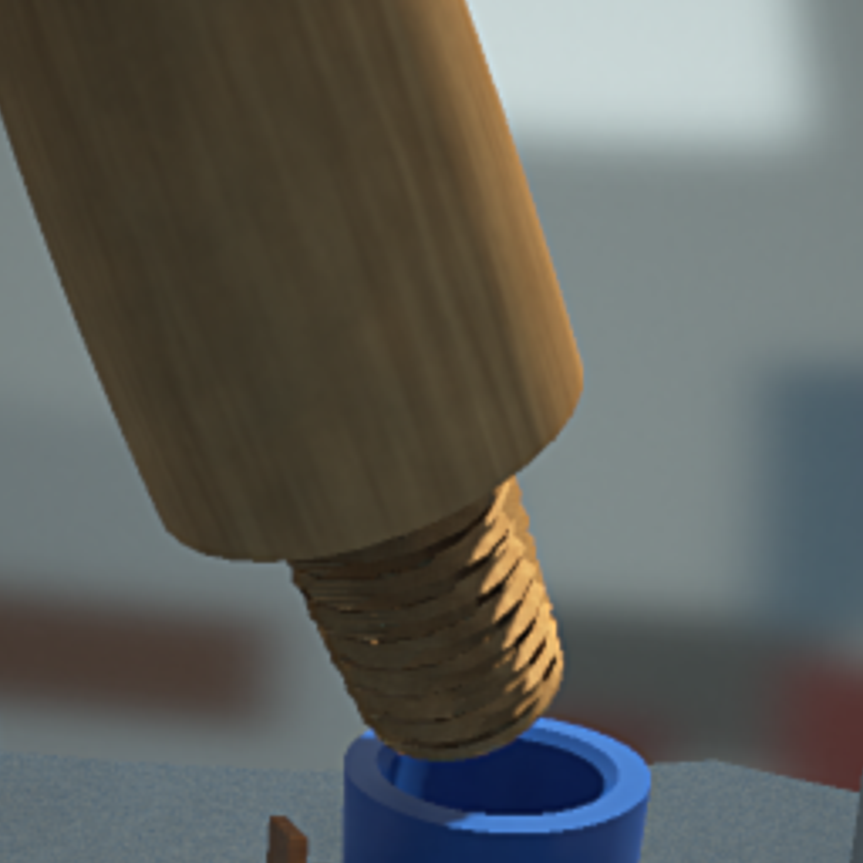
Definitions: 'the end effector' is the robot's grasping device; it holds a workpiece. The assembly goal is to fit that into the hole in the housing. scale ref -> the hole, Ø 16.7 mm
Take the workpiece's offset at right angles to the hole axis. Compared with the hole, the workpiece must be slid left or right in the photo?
Right

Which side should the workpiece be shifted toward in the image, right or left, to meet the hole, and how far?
Right, 3.2 mm

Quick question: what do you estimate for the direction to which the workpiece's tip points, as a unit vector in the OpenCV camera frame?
[0.27, 0.79, 0.55]

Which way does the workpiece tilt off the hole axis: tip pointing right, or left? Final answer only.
Right

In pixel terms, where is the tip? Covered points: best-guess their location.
(461, 683)

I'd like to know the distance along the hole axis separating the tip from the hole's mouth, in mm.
6.2 mm

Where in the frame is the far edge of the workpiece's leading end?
(453, 620)

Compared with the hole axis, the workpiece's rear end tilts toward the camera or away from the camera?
Toward

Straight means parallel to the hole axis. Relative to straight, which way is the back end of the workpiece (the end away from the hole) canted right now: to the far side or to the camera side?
Camera side

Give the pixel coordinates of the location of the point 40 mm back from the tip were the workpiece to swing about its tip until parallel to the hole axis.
(491, 149)

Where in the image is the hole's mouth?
(498, 763)

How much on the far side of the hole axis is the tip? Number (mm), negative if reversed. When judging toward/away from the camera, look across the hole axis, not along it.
+0.4

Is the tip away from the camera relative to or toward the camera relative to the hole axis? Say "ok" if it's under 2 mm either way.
ok
